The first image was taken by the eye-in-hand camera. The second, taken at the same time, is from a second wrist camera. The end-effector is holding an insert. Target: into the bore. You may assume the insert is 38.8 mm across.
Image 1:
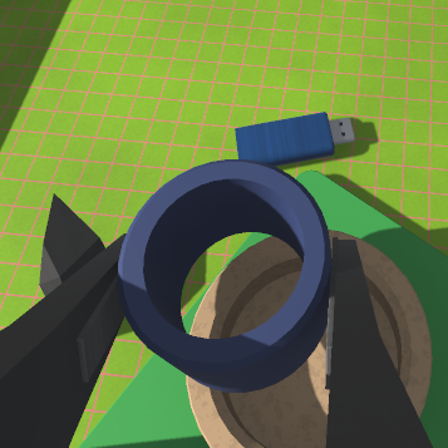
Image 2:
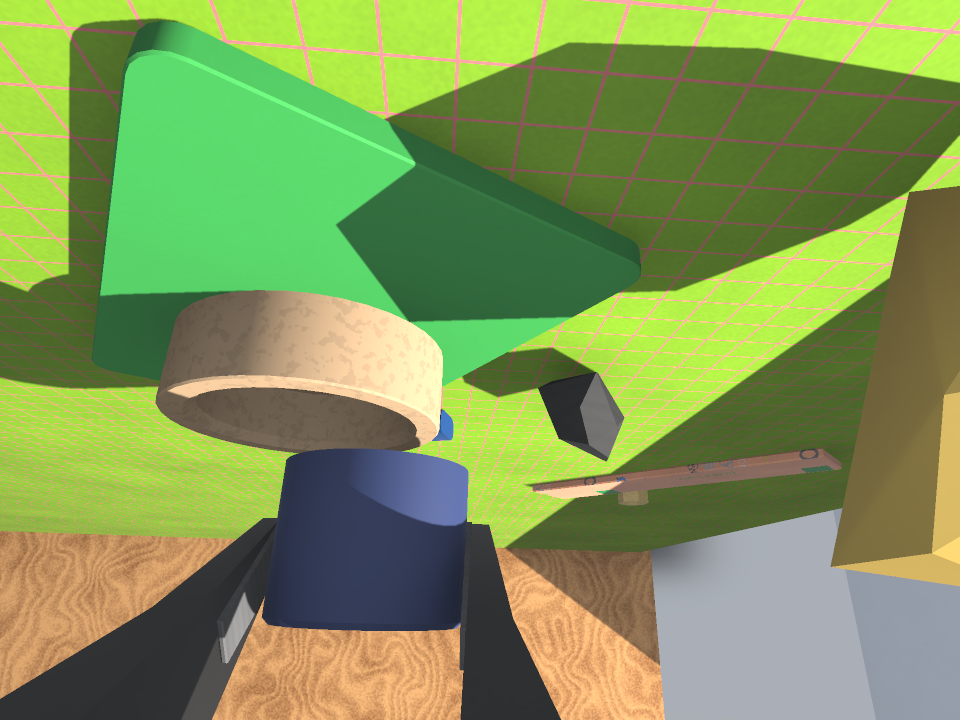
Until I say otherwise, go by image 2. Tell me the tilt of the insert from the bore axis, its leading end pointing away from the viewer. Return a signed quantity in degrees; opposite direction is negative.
-0.3
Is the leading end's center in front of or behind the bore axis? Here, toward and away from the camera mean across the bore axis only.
behind
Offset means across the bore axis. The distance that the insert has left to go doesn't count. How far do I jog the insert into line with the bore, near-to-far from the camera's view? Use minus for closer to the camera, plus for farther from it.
-5.5 mm
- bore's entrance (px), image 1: (309, 347)
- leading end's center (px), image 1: (246, 295)
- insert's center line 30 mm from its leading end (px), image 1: (225, 253)
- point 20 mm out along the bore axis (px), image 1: (305, 329)
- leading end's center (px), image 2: (379, 469)
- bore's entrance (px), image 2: (305, 425)
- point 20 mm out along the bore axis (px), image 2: (290, 525)
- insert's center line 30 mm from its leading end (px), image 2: (364, 621)
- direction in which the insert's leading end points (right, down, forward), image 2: [0.03, -0.93, 0.38]
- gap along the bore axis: 6.9 mm
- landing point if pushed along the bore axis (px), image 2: (382, 438)
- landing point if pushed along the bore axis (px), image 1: (250, 302)
